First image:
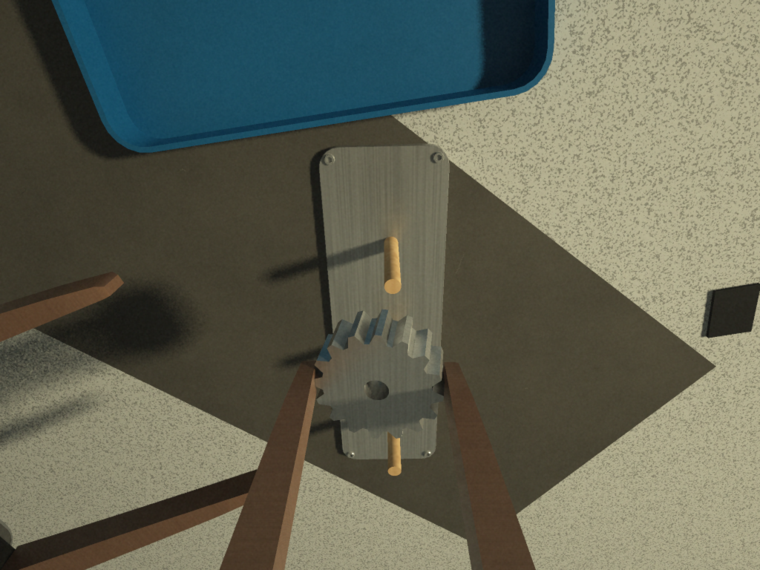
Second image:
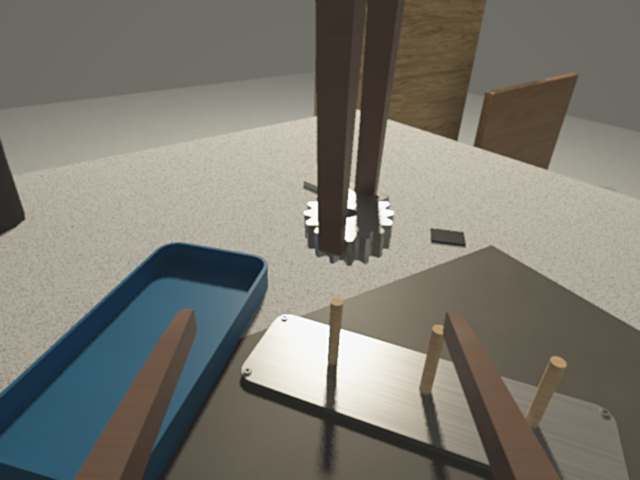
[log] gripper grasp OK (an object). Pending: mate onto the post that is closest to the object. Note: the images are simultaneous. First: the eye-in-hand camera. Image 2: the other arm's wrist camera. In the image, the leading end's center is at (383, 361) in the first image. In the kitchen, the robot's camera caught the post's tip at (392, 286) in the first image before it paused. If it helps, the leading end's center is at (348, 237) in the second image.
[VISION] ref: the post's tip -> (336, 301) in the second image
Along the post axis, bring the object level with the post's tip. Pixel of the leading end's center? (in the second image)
(342, 307)

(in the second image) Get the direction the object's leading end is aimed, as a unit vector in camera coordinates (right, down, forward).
[0.02, 0.78, 0.63]

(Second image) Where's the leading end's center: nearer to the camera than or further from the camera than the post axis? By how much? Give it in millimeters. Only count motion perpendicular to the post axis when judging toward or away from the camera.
Nearer, 5.4 mm

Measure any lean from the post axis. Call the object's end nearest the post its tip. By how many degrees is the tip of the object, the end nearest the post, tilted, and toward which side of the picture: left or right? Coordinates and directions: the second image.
2° to the right

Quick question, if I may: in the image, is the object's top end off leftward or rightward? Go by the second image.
It is off 2° leftward.

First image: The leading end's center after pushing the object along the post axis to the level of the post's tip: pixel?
(383, 296)

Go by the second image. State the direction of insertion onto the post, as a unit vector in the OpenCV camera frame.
[-0.04, 0.85, 0.52]

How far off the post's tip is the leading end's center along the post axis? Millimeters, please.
46.4 mm

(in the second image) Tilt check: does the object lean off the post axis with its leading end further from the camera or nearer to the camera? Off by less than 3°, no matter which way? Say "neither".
Further

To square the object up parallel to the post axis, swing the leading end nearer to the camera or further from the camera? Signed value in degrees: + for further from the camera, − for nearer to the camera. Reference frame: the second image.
-8

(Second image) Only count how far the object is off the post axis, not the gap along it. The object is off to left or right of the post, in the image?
Right

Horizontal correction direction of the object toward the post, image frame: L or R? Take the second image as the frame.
L

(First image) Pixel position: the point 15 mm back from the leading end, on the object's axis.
(376, 390)

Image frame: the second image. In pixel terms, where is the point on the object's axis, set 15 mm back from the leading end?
(348, 212)

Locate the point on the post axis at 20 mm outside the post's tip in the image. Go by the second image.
(338, 272)

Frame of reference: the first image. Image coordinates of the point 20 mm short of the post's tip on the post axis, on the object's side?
(393, 310)
